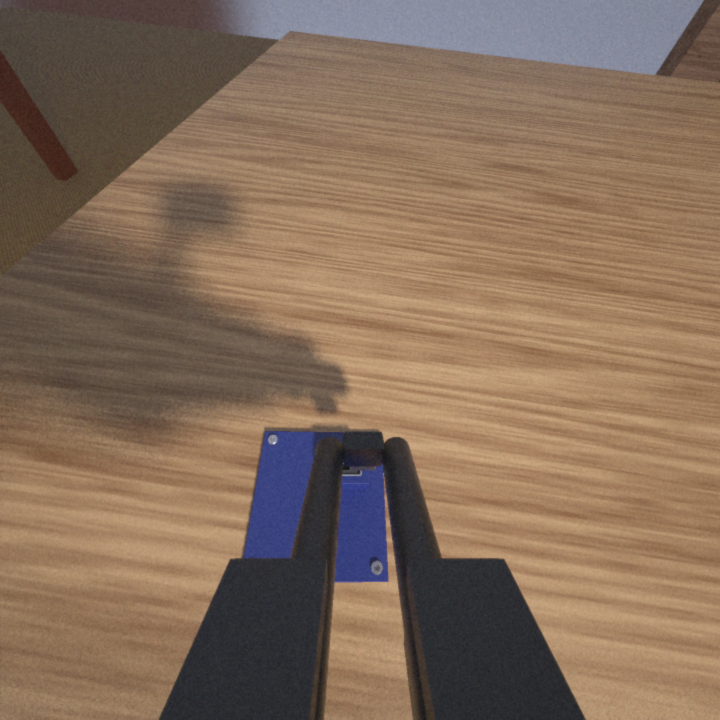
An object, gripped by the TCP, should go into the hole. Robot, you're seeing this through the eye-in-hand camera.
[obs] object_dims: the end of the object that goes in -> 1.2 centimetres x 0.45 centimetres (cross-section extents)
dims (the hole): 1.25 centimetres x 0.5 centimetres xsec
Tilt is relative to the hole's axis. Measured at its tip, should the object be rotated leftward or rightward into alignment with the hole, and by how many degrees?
Leftward, 3.6°
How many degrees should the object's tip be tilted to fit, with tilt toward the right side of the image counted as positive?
-3.6°
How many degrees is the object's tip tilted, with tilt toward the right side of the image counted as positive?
3.6°
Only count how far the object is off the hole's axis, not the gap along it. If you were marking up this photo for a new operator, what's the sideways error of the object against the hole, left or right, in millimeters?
Right, 6.4 mm
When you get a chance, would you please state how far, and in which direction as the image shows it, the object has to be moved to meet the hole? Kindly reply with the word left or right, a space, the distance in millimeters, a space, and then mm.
left 6.4 mm
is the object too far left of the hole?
no
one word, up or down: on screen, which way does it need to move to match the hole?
up
